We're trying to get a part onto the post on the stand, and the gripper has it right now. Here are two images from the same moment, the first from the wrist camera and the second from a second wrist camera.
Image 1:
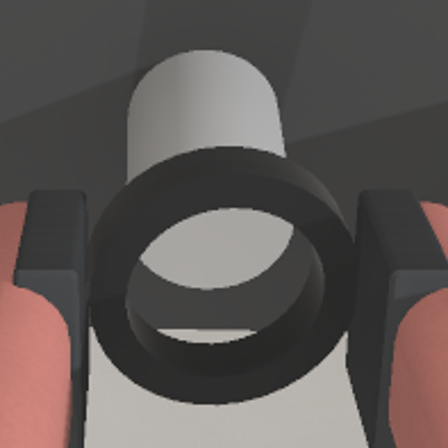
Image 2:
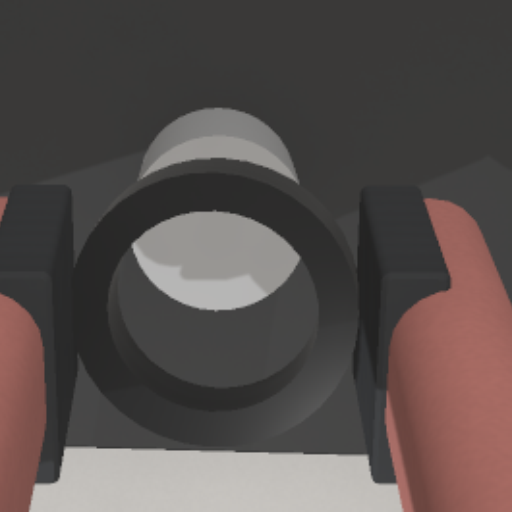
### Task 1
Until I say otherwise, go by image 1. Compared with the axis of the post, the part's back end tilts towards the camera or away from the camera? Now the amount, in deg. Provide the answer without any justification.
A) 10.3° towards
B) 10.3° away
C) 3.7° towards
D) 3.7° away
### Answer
C
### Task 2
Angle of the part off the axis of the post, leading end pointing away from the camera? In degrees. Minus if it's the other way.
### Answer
3.7
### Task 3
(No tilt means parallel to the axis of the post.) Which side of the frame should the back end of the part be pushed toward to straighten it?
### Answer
Left
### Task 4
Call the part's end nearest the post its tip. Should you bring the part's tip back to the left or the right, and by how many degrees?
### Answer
The right, 6.2°
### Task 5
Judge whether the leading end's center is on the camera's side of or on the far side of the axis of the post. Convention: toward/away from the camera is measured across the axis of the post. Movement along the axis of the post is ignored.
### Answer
camera's side
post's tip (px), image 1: (210, 221)
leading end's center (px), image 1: (216, 264)
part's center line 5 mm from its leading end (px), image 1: (223, 287)
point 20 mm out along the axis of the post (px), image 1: (217, 319)
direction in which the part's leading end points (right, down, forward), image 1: [-0.10, -0.56, 0.82]
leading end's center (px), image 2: (218, 292)
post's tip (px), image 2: (218, 224)
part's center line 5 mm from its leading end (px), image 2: (214, 307)
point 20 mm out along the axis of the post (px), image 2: (219, 262)
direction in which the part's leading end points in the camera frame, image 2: [0.09, -0.25, 0.96]
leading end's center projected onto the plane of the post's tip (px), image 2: (218, 260)
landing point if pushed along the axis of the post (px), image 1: (211, 191)
